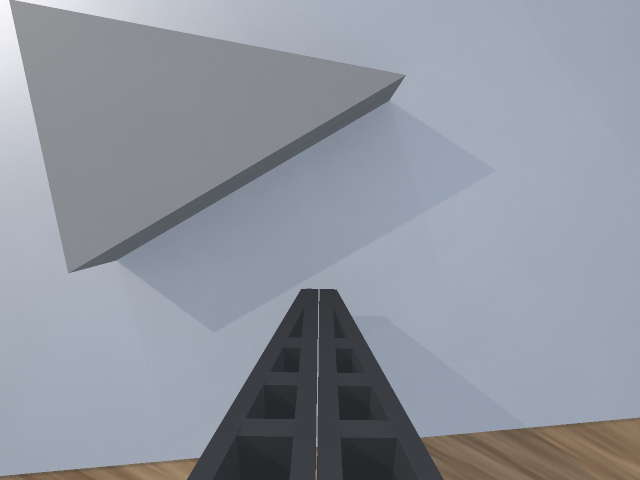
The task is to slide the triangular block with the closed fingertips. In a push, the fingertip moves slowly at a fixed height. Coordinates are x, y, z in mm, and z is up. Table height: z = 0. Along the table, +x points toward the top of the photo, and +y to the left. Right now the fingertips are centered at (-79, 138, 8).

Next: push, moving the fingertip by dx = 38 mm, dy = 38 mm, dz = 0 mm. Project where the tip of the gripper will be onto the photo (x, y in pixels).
(133, 121)

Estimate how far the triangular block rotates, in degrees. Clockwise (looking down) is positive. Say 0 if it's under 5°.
33

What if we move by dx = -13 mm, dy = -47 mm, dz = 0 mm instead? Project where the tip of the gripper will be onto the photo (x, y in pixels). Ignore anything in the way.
(540, 363)
